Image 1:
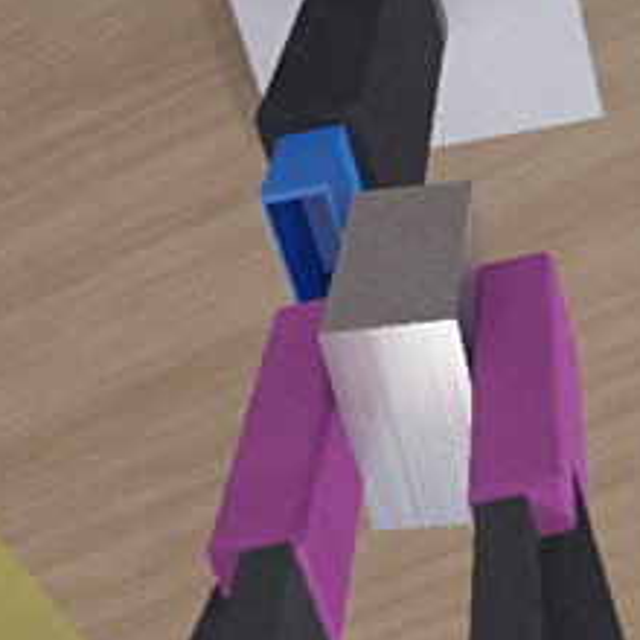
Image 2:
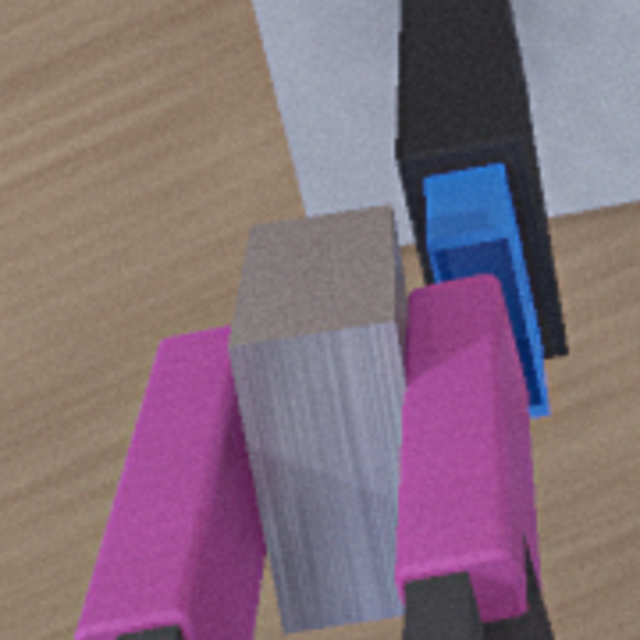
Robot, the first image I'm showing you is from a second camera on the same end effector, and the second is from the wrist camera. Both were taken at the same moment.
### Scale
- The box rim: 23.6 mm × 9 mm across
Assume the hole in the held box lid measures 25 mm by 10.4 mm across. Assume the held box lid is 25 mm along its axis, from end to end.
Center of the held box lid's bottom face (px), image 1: (434, 278)
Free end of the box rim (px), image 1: (317, 265)
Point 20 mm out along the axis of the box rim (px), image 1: (290, 369)
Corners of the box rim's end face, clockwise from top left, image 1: (258, 195), (326, 182), (373, 332), (308, 343)
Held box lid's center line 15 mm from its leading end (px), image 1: (422, 363)
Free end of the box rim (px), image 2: (489, 329)
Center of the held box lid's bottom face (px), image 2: (344, 341)
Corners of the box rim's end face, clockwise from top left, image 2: (426, 240), (510, 224), (550, 414), (469, 429)
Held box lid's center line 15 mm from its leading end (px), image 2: (340, 419)
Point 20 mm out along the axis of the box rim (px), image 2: (498, 444)
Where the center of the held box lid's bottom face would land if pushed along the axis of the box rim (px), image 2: (345, 328)
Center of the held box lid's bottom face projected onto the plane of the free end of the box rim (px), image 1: (436, 266)

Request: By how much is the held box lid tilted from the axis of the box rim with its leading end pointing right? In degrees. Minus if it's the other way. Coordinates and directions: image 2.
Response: -1

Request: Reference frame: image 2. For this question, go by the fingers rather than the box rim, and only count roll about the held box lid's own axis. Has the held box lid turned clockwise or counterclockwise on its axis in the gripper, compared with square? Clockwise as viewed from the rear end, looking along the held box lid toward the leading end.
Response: Clockwise

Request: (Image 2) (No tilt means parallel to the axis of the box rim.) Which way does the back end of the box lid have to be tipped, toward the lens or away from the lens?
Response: Away from the lens

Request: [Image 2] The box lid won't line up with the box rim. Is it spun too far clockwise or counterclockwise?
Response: It's spun 3° too far clockwise.

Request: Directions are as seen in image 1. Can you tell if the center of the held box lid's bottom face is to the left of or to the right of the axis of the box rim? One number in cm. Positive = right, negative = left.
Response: 1.5

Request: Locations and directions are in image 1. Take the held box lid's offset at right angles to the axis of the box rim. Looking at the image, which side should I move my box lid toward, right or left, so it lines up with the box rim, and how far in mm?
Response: Left, 15 mm
